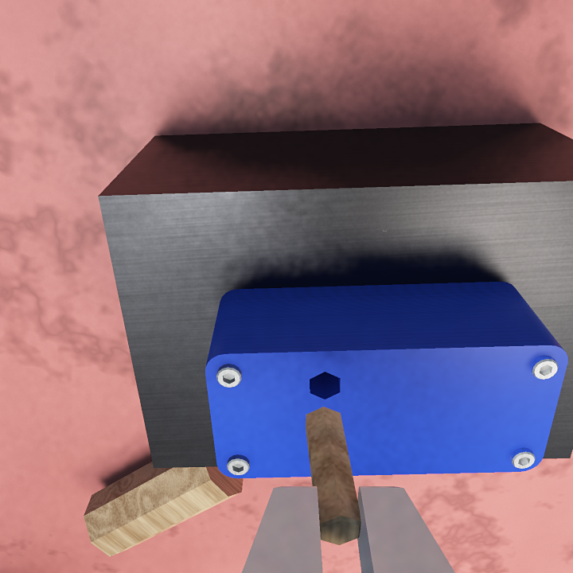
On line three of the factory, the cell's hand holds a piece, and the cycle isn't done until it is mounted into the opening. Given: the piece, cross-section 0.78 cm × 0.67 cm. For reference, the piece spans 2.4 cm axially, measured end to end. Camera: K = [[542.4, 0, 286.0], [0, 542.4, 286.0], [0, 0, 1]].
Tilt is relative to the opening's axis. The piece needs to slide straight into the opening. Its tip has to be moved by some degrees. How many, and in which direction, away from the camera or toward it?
5 degrees, away from the camera.
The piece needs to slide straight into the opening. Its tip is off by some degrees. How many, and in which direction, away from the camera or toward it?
5 degrees, toward the camera.
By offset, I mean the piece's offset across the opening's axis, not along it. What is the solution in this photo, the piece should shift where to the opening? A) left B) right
B
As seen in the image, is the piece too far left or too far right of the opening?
Too far left
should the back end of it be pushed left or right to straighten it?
left
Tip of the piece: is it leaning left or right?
Left.
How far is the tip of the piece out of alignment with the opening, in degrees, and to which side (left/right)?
3 degrees, left
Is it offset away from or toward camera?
Toward
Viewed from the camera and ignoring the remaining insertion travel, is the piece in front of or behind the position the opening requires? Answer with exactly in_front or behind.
in_front
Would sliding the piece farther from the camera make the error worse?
No
